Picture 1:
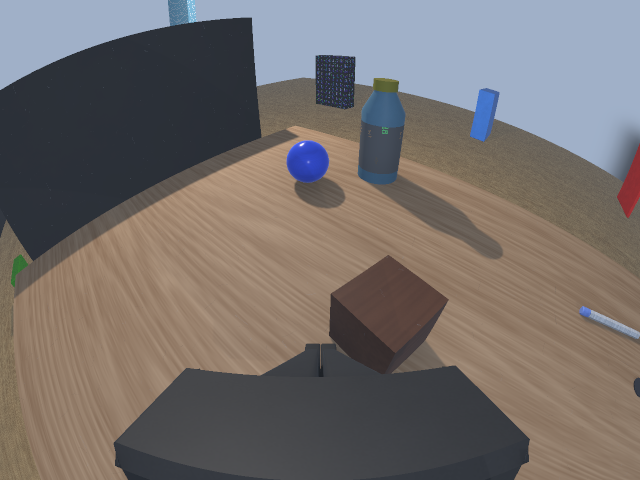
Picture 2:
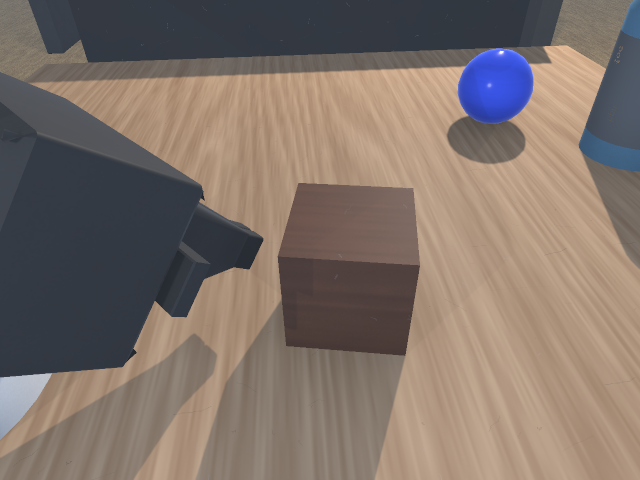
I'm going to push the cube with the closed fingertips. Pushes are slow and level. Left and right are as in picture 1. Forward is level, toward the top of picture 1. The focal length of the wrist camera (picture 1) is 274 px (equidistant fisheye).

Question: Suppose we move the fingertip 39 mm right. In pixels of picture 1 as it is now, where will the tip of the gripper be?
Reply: [388, 352]

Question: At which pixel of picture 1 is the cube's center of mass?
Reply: [384, 320]

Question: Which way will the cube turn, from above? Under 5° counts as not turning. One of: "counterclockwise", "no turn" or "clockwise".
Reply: counterclockwise
